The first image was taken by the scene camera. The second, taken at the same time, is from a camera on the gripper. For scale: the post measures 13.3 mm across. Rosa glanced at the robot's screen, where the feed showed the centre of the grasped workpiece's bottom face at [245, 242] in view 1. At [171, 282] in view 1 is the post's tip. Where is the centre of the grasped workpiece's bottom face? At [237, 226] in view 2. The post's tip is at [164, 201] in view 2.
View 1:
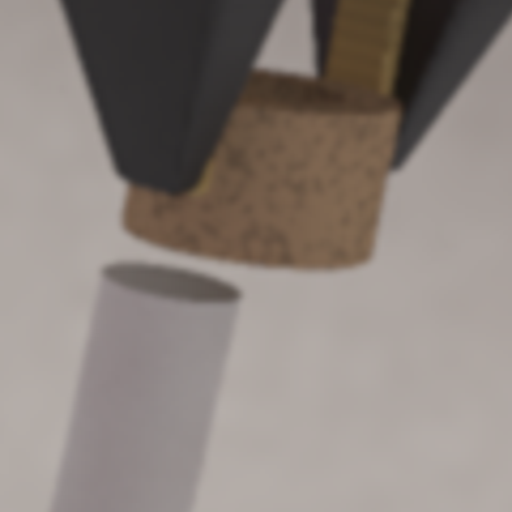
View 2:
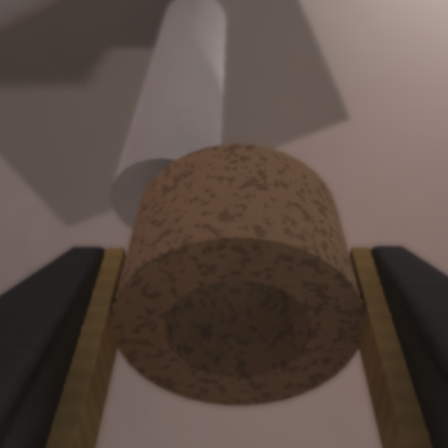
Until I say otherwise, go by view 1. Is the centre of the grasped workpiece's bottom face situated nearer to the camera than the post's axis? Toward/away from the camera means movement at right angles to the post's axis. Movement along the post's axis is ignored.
No
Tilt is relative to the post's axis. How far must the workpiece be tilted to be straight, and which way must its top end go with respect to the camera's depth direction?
2 degrees, top end toward the camera
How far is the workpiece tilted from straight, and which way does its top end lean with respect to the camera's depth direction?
2 degrees, top end away from the camera
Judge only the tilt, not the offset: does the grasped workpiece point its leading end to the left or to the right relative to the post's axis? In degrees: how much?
Right, 3°
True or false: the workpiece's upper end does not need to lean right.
false
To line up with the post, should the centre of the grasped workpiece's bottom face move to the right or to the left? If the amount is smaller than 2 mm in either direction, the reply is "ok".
Left
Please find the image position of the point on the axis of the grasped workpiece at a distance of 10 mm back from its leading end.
[264, 137]
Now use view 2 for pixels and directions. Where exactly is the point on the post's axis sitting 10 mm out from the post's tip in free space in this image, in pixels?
[153, 264]
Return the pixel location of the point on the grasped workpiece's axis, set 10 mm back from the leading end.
[237, 293]
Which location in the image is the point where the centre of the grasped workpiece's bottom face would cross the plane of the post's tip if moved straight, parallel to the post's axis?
[237, 205]
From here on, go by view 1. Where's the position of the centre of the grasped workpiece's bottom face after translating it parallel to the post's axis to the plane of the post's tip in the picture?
[237, 278]
